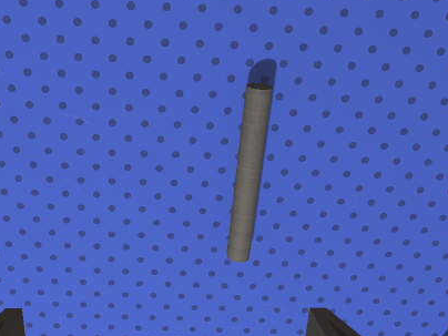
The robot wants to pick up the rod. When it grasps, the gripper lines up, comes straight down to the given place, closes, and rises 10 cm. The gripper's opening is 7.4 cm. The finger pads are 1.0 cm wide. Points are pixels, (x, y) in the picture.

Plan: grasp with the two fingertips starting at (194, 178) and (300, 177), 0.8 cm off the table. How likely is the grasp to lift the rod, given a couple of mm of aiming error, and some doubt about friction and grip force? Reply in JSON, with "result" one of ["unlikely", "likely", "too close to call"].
{"result": "likely"}
